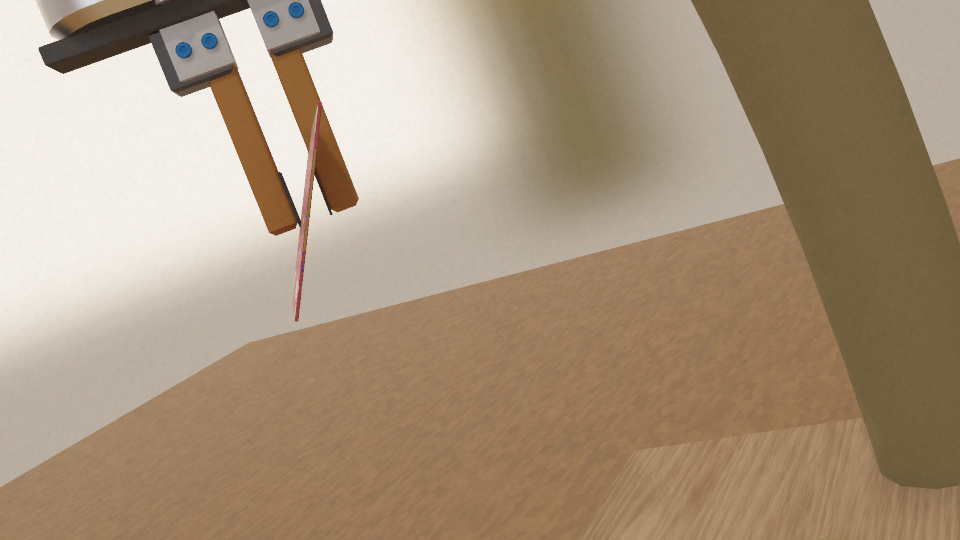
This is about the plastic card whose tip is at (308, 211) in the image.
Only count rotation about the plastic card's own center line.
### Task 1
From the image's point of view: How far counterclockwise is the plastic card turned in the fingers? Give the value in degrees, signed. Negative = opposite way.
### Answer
-28

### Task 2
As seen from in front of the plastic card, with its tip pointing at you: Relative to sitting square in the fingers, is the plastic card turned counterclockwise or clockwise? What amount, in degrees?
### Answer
28° clockwise

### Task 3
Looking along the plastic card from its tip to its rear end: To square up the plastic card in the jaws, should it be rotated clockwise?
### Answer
no
